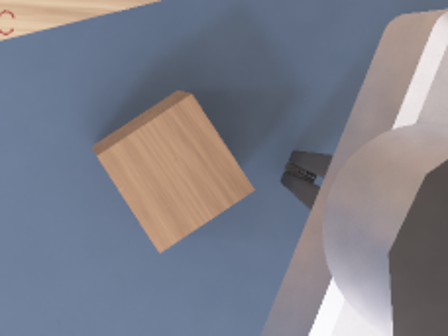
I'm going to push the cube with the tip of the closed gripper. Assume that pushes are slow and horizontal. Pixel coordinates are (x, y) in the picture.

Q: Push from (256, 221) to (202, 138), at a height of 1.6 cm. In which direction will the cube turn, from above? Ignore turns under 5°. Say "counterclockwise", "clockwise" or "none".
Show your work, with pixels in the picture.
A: In the picture, it goes mostly up.
The center of mass is at (169, 167).
The push's line passes right of the center of mass.
Pushing up, right of the center of mass, turns it counterclockwise.
Answer: counterclockwise
